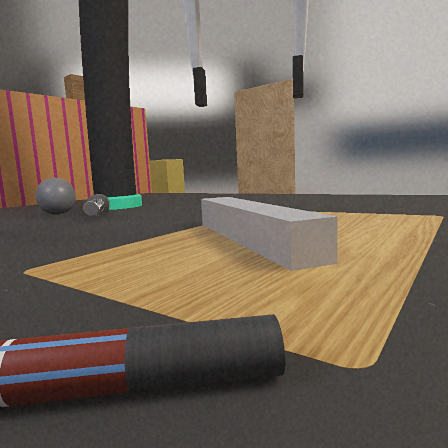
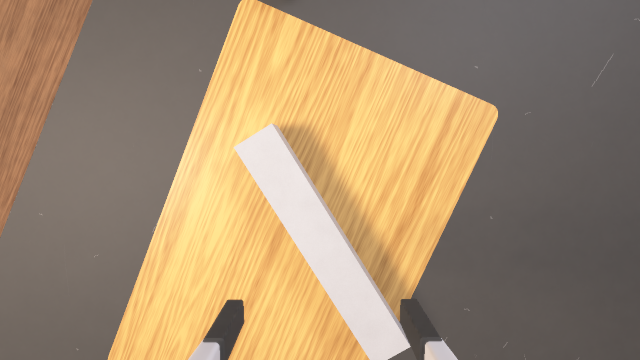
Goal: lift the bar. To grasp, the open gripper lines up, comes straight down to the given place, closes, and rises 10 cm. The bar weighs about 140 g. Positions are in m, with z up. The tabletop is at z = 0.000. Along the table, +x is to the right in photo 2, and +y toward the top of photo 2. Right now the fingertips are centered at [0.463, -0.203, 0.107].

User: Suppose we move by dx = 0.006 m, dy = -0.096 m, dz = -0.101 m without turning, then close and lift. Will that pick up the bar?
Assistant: No

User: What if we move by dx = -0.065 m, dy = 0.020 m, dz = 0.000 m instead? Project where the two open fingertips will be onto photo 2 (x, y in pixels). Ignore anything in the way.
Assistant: [89, 265] and [247, 264]

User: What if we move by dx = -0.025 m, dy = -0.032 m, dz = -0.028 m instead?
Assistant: [212, 339] and [338, 339]

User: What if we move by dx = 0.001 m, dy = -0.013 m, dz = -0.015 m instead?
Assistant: [254, 319] and [392, 318]

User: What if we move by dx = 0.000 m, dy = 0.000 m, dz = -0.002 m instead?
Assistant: [245, 309] and [398, 308]

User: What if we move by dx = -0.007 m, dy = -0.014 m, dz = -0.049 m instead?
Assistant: [254, 288] and [366, 287]

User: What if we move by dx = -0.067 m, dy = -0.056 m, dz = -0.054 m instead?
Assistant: [161, 348] and [268, 348]

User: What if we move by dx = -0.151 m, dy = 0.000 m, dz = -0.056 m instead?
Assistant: [21, 261] and [129, 261]
